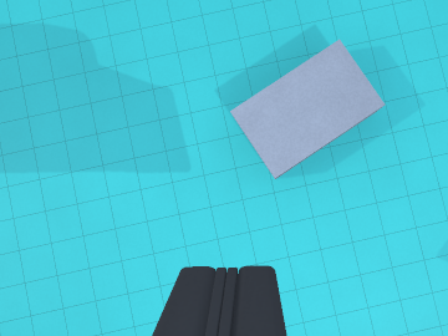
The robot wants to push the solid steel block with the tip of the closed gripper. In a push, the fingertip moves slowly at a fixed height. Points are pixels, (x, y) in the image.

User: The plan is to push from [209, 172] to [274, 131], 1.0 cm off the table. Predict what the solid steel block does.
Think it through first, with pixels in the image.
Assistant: In the image, it goes mostly right.
The center of mass is at [306, 112].
The push's line passes through the center of mass.
Pushing right, through the center of mass, slides it with almost no turn.
Answer: It slides along with almost no turn.
